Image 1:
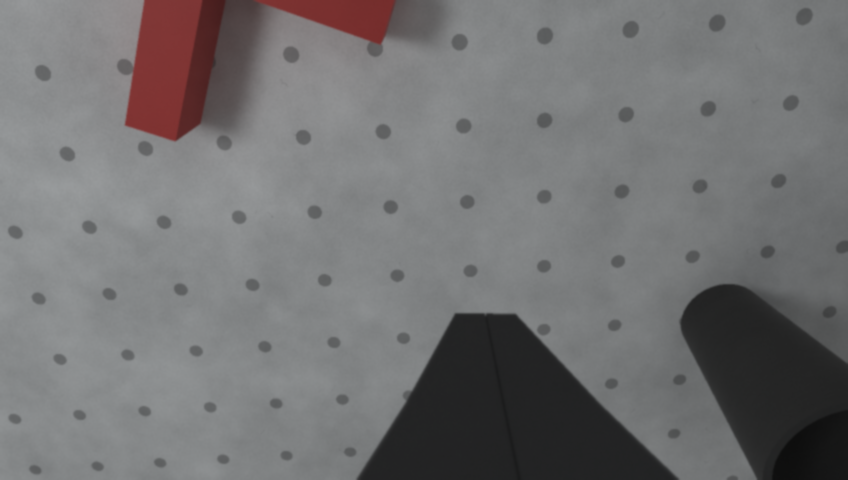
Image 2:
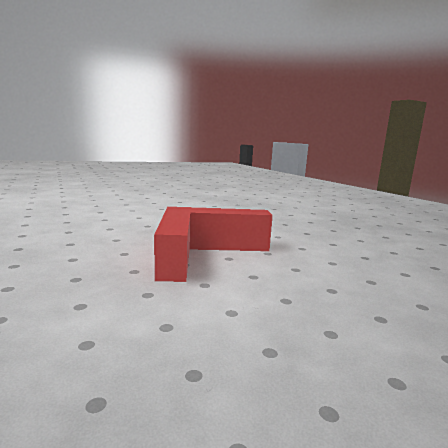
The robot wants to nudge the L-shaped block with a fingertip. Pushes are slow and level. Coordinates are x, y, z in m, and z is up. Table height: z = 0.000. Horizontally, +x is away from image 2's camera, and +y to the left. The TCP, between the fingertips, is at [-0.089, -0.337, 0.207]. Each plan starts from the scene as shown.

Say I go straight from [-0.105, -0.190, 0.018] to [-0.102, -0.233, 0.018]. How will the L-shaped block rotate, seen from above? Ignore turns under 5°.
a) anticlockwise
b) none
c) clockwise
a

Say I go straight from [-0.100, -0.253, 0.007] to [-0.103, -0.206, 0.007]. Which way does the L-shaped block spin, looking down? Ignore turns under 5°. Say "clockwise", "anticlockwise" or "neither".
clockwise

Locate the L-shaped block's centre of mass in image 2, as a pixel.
[201, 234]

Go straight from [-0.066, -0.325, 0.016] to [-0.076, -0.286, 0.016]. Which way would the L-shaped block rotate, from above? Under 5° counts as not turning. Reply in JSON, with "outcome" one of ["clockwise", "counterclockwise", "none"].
{"outcome": "none"}

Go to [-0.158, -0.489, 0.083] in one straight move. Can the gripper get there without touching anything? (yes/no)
no

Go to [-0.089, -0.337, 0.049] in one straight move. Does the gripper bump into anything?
No

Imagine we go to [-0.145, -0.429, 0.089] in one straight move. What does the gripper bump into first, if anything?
Nothing
